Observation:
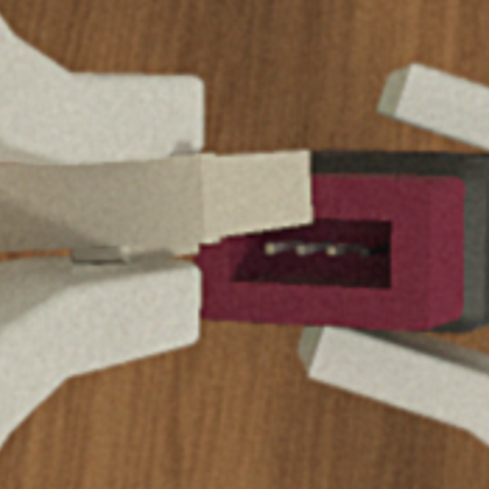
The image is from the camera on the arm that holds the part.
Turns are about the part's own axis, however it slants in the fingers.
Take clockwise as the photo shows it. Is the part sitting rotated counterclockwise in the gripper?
yes
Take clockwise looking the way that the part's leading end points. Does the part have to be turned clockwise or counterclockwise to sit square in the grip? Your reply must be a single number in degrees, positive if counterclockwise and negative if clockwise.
-4
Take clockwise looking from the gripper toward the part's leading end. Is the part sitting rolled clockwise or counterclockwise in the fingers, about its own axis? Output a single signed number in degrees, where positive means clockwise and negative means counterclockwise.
-4
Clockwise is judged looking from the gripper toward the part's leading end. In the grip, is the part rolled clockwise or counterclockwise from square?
counterclockwise
